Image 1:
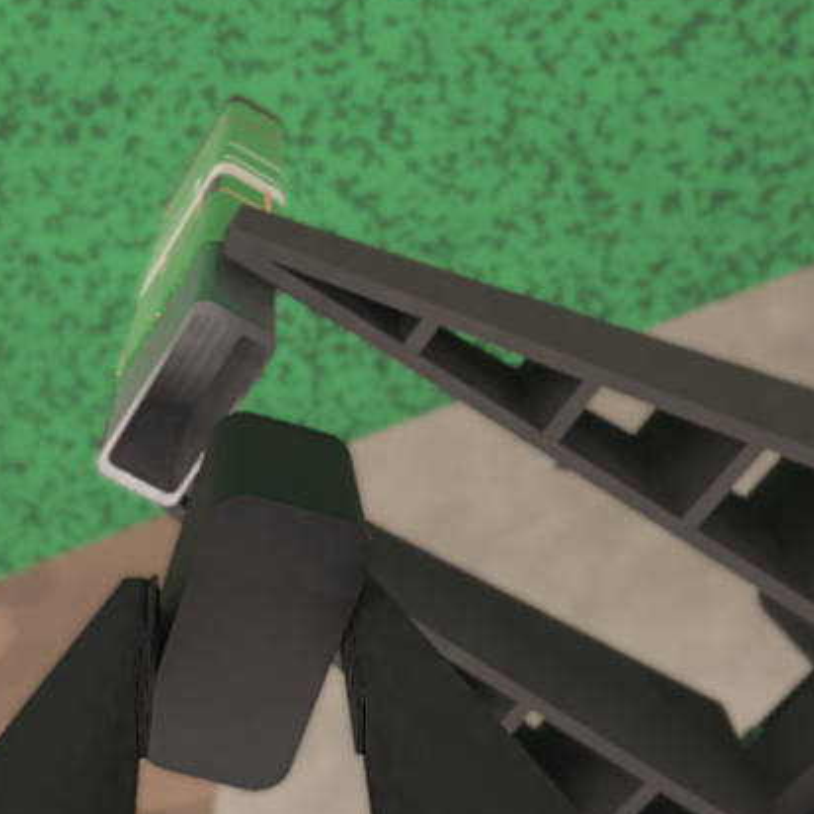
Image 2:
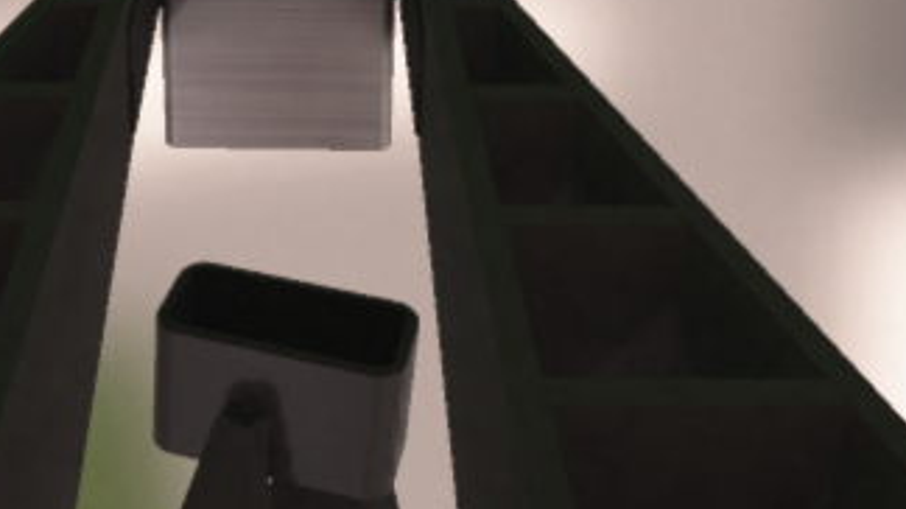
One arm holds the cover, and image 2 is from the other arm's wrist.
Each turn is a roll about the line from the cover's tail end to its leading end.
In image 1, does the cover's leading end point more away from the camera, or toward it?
away
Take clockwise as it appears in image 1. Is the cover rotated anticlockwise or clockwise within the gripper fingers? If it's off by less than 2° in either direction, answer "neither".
clockwise
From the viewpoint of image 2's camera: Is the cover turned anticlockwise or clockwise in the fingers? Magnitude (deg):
anticlockwise, 18°
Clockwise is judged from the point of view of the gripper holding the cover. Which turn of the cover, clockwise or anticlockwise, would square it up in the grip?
anticlockwise
